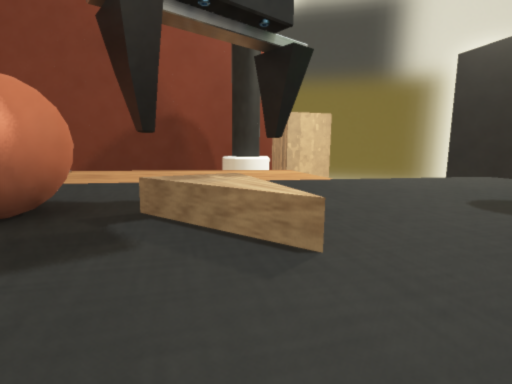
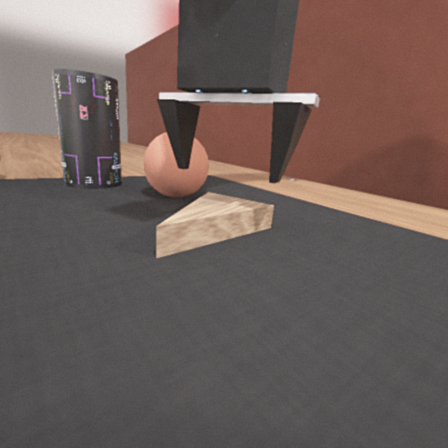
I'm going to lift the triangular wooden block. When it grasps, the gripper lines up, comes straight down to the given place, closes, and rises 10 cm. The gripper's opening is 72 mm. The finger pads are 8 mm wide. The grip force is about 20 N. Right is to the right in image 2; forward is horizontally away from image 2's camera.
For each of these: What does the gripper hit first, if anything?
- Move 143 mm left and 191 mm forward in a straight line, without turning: The ball
